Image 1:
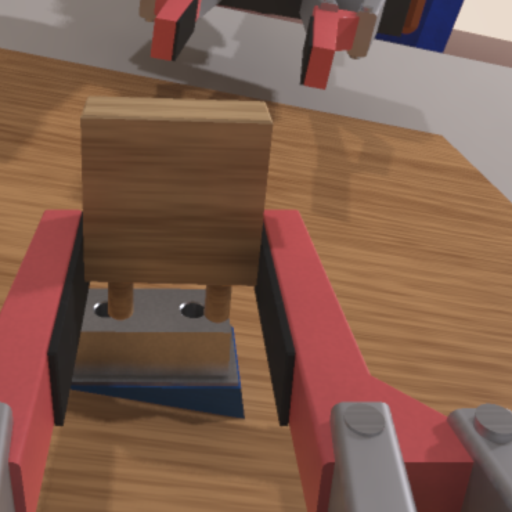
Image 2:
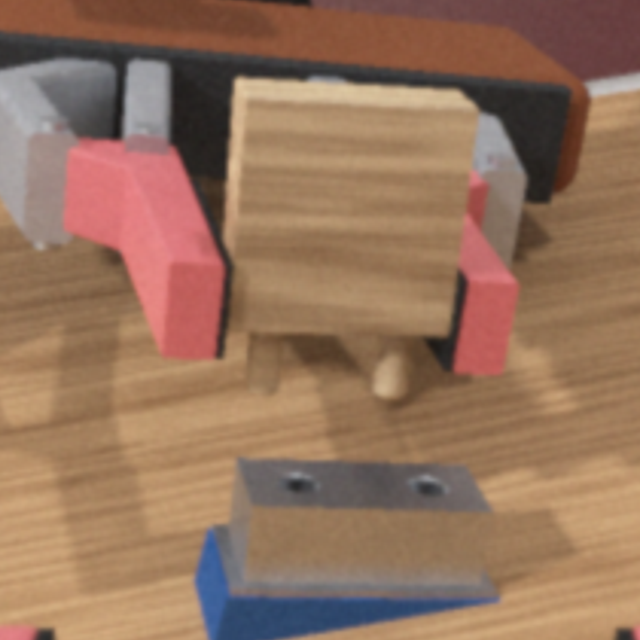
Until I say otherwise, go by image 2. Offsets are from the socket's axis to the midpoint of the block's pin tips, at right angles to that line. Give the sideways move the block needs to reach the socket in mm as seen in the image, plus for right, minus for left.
+7 mm
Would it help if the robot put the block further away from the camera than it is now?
No
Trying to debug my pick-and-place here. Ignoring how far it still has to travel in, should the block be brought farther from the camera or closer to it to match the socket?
Closer
